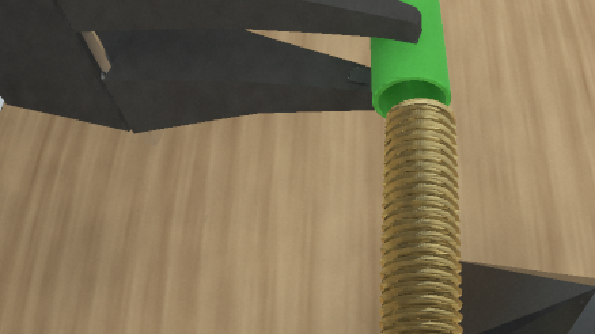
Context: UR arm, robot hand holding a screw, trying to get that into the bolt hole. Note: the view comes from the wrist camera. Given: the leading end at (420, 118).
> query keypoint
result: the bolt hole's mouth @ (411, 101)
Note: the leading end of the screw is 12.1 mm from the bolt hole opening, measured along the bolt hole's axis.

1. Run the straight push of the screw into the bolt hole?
Not yet. Swing the screw's rear end 4° right, pivoting on its leading end. Move the screw 2 mm left and 9 mm to the far side. Then guide it straight in.
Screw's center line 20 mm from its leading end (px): (420, 197)
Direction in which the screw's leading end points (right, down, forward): [0.00, -0.88, 0.47]
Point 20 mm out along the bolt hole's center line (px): (417, 171)
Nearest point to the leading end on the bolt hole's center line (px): (415, 142)
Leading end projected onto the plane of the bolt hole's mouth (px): (417, 76)
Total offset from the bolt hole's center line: 10 mm
